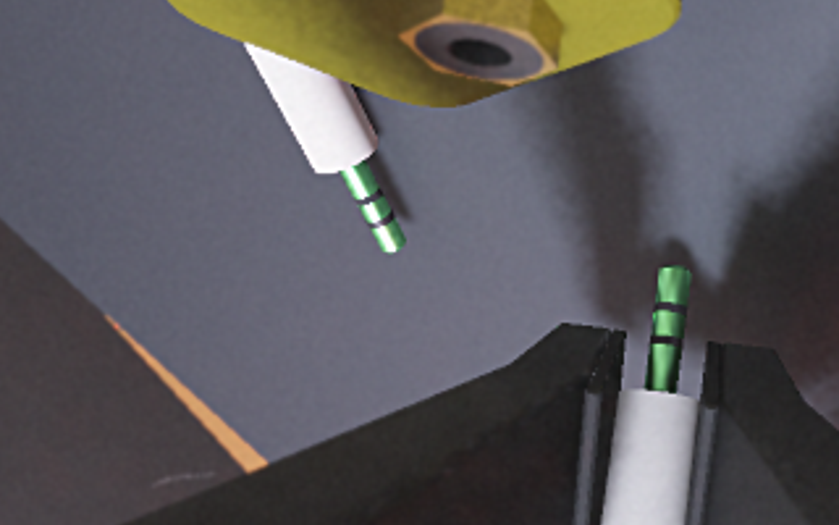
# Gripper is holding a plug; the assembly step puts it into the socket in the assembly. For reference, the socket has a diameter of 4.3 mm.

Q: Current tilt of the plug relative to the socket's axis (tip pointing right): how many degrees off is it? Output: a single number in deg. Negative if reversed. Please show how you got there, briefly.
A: Tip at (676, 267)
20 mm back along its center line: (652, 454)
If it were straight, that would be at (657, 455)
The difference has a component of 6.0 px left
At about 9.58 px/mm, that's 6.0 / 9.58 = 0.6 mm
Its rear end leans asin(0.6 / 20) = 2° that way, so its tip points right
Answer: 2
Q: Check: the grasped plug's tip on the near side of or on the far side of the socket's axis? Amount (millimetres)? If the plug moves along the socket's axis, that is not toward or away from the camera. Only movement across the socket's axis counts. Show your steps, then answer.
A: Tip at (676, 267), socket at (479, 52)
Gap along the axis ≈ 3.7 mm
Pushed straight in, it lands at (679, 234)
Its miss has a component of 146.9 px to the far side
Scale that way ≈ 3.65 px/mm
Offset = 146.9 / 3.65 = 40.2 mm
Answer: Far side, 40.2 mm
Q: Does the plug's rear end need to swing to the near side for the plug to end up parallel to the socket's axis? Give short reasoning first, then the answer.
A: If it were straight, the plug would be seen about 77° from end-on
It's seen about 75° from end-on
Its rear end leans 77 - 75 = 2° to the near side, so its tip points to the far side
Answer: No
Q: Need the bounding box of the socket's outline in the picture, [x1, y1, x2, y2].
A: [446, 37, 512, 66]
